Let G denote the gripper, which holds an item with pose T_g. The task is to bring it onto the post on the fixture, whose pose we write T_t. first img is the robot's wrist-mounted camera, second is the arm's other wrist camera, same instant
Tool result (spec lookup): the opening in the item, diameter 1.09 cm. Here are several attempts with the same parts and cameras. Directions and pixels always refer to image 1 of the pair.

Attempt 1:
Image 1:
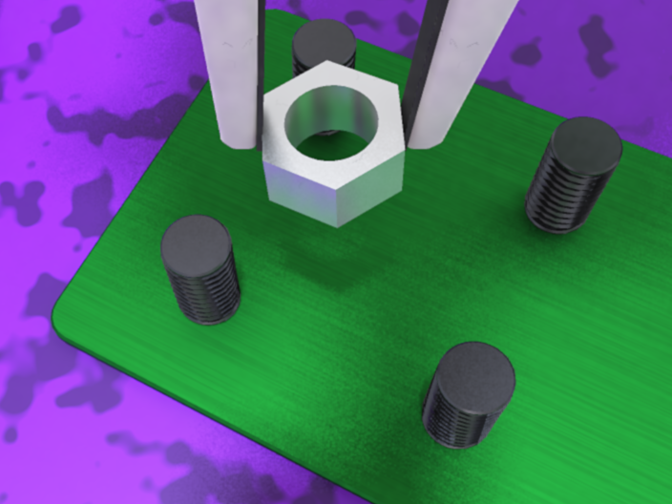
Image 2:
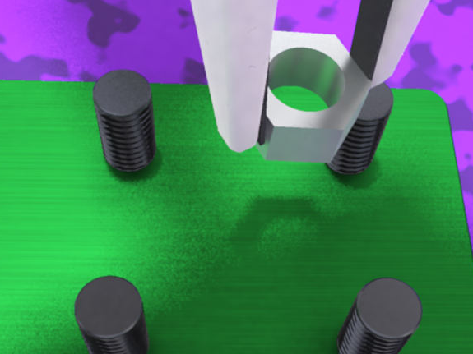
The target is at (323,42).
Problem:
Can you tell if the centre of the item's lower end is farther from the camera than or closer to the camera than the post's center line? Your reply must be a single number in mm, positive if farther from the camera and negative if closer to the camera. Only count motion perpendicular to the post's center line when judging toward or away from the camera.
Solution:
-28.8

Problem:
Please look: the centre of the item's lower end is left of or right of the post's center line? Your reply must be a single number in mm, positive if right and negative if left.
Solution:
1.6

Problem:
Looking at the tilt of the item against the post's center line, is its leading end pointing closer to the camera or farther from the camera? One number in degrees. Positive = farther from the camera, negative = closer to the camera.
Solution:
-2

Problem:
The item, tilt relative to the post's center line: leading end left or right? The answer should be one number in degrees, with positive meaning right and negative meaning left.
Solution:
3
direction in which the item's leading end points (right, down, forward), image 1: [0.11, 0.44, 0.89]

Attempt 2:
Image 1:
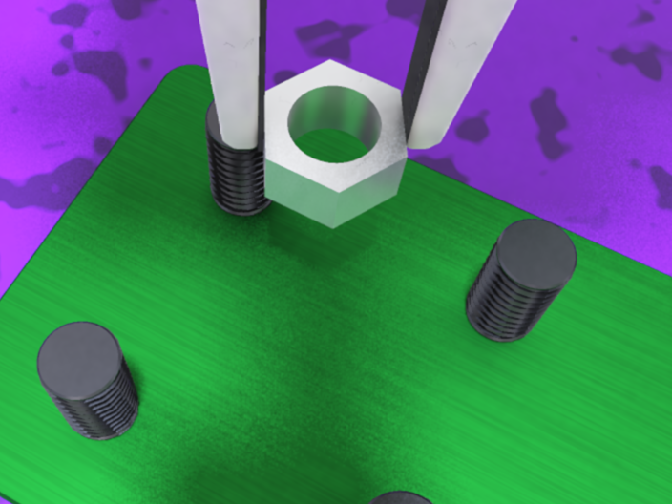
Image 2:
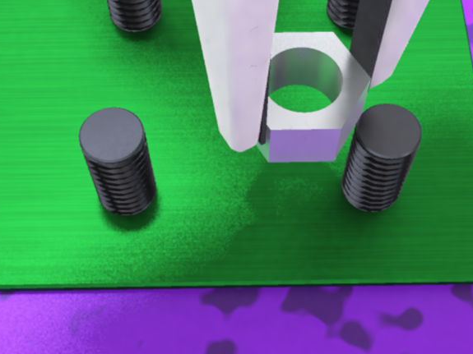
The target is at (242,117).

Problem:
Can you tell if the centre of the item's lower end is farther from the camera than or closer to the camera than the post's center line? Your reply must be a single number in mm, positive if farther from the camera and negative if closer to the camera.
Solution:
-7.4

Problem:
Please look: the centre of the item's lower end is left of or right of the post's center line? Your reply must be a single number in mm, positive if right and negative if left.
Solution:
11.2

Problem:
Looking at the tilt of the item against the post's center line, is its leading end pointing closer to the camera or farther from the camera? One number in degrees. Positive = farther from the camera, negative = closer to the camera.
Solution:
0

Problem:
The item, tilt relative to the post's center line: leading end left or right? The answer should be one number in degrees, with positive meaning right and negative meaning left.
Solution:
0
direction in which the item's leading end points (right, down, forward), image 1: [0.00, 0.41, 0.91]

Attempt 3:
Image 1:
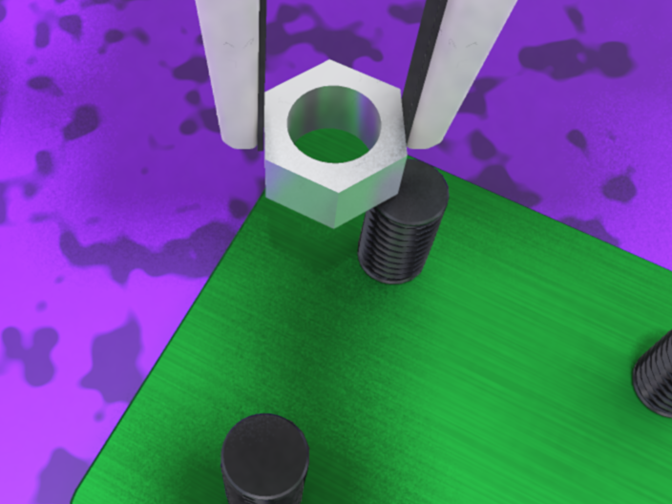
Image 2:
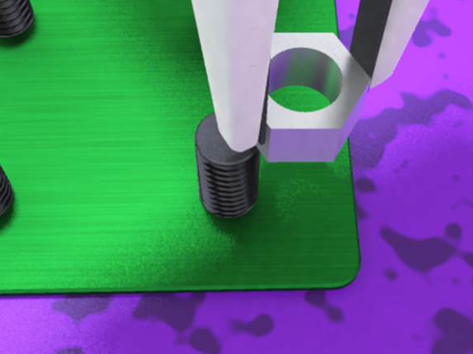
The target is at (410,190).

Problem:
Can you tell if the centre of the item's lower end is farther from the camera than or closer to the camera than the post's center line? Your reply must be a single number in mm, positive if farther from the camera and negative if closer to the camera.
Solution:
0.4

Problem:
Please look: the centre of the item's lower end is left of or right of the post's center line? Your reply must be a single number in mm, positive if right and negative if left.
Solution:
-10.5

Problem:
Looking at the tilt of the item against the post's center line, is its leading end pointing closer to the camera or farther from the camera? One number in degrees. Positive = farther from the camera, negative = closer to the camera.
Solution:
0

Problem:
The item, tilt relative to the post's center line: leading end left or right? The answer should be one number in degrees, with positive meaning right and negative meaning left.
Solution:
1
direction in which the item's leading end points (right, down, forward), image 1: [0.02, 0.41, 0.91]

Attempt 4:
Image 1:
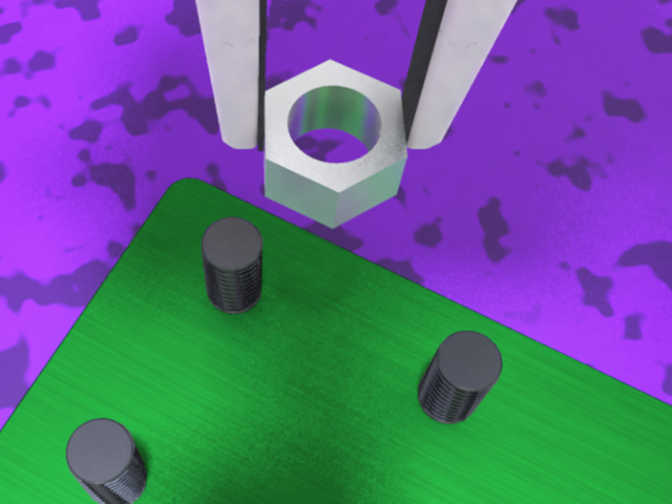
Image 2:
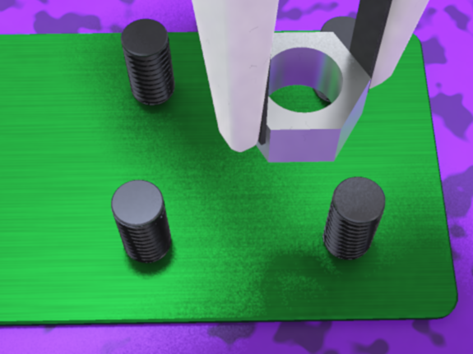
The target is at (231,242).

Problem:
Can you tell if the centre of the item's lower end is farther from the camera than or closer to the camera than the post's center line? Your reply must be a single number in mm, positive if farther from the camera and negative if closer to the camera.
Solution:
-4.2

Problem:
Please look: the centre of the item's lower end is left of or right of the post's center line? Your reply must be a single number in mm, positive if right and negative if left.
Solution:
12.9

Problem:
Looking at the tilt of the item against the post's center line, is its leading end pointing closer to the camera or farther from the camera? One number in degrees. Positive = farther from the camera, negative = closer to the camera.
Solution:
0

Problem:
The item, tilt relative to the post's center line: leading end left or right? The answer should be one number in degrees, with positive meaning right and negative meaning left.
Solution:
0
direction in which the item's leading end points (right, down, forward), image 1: [0.00, 0.41, 0.91]

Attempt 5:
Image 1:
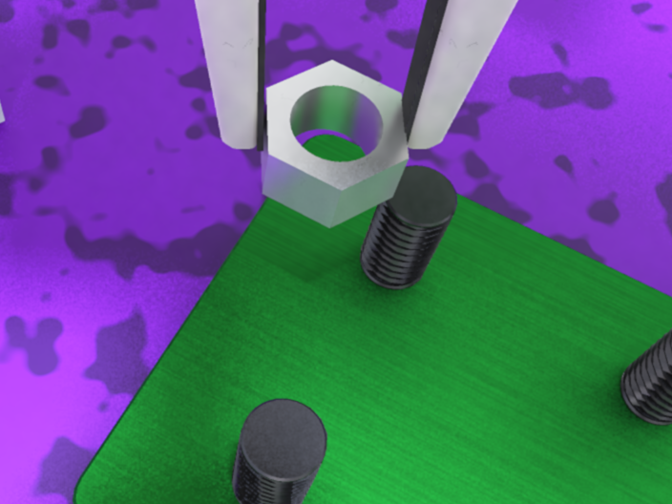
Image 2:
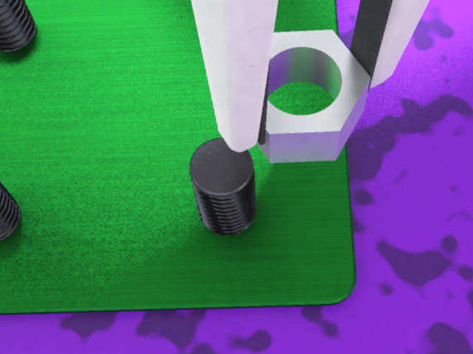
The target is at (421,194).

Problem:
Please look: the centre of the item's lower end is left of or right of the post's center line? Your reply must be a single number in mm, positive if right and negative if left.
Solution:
-12.7

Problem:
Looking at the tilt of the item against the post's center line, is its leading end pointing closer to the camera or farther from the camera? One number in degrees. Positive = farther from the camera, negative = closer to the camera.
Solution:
2

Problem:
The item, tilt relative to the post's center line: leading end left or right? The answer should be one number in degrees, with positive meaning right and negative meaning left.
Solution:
-1
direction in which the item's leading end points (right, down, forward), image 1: [-0.08, 0.43, 0.90]
